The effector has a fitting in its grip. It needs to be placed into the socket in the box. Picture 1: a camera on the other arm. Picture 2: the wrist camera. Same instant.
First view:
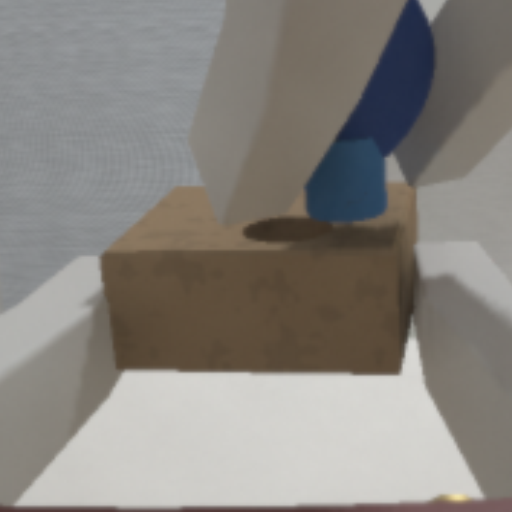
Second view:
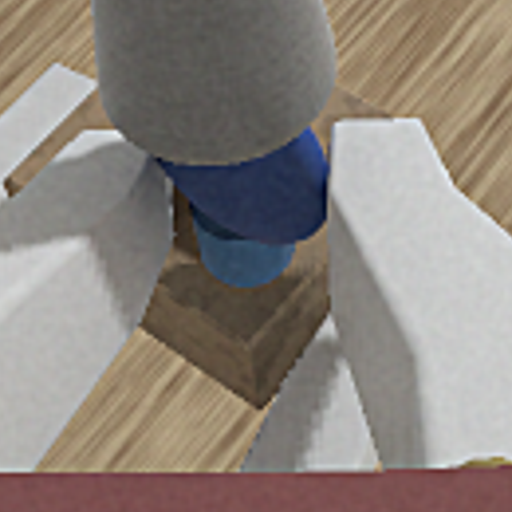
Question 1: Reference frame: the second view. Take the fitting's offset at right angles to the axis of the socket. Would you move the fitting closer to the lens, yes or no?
No
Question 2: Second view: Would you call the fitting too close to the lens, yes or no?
Yes
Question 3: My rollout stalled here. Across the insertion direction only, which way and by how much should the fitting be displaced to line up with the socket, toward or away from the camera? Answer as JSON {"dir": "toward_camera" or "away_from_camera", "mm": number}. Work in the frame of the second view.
{"dir": "away_from_camera", "mm": 6.4}
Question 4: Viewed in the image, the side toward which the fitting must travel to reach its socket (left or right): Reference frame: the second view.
Left
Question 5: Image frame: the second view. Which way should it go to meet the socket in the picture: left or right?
Left
